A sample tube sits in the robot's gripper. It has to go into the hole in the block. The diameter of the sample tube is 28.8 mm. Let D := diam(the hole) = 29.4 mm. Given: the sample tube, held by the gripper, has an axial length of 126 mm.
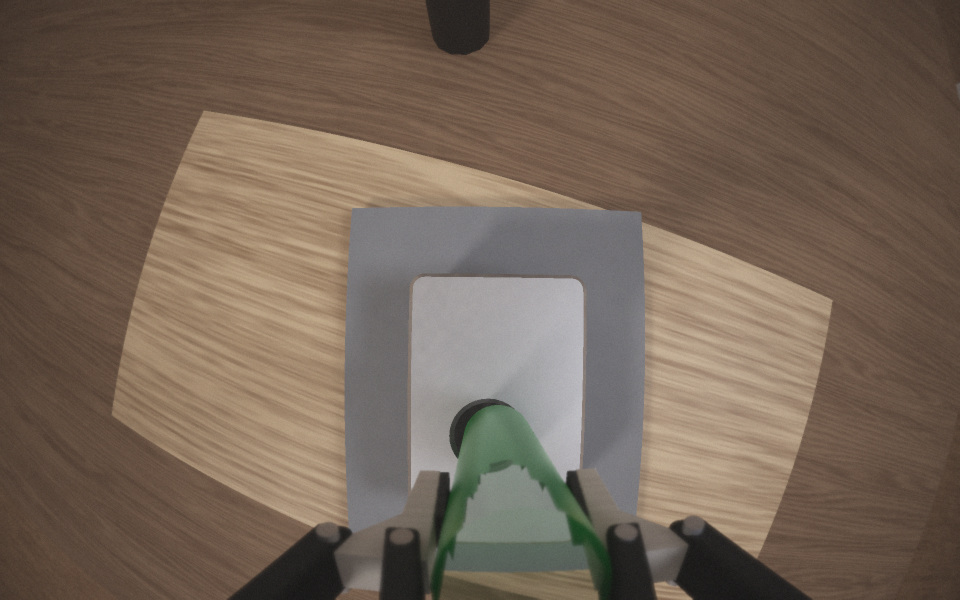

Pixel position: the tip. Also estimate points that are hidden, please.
(497, 437)

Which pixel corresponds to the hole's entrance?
(487, 436)

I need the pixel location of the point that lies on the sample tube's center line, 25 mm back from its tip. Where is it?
(499, 450)

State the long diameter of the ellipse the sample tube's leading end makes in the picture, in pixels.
60 px

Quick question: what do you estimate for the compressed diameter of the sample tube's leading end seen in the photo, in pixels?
58 px

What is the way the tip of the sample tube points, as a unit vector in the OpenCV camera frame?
[0.01, 0.11, 0.99]

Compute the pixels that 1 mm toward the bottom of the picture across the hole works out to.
2.2

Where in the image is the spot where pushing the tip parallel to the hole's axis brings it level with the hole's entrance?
(497, 436)

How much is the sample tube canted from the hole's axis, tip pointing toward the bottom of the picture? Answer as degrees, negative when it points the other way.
1

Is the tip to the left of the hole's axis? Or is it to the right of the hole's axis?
Right

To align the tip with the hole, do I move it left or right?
Left

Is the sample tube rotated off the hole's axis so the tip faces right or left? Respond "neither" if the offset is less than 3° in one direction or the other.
neither
